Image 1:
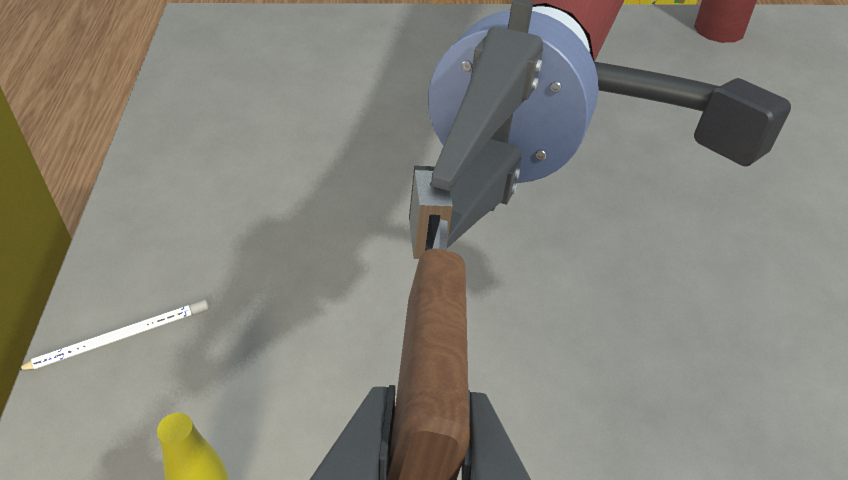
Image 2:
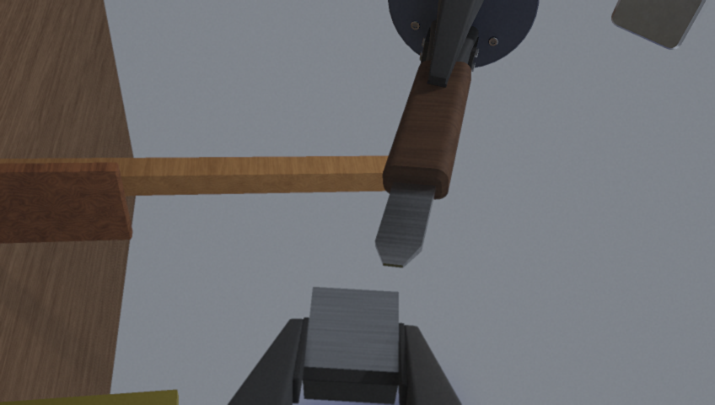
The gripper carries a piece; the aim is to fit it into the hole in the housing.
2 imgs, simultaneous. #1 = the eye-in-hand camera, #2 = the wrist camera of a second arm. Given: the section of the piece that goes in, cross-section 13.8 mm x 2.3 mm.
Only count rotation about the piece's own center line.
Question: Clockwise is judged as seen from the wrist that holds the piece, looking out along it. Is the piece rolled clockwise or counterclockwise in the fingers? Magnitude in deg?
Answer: 11.1 deg clockwise
